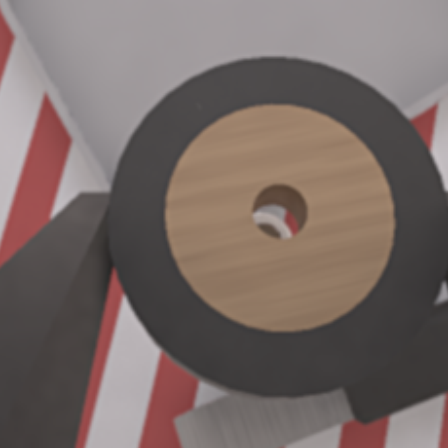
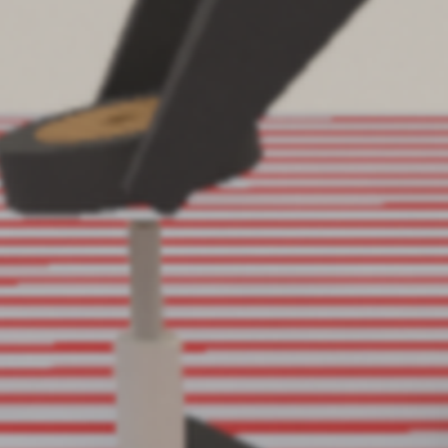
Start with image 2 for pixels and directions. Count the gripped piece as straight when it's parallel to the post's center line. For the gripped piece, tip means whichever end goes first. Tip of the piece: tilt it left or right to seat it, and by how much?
Left by 10°
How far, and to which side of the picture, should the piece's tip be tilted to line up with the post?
10° to the left
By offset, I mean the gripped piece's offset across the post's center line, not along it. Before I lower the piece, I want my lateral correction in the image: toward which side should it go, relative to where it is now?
The right.
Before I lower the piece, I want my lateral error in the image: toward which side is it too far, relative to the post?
The left.
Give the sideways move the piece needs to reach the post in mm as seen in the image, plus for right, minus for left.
+1 mm
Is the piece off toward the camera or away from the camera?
away from the camera
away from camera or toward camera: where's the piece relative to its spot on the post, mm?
away from camera, 1 mm
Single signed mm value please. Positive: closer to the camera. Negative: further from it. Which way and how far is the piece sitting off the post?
-1
